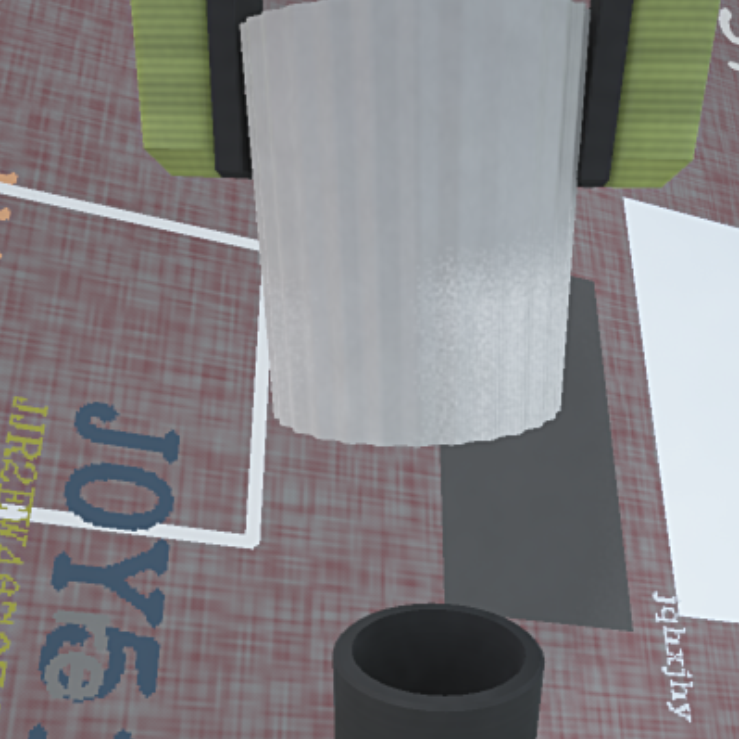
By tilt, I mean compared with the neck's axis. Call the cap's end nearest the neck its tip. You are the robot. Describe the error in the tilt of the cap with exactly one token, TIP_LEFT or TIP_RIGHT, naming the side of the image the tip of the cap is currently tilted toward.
TIP_RIGHT
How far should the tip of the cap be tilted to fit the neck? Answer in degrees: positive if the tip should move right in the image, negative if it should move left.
-2°
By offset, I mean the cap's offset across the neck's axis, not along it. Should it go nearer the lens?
Yes
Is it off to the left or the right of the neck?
left
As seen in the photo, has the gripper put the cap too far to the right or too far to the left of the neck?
It has put it too far to the left.
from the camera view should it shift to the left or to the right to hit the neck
to the right
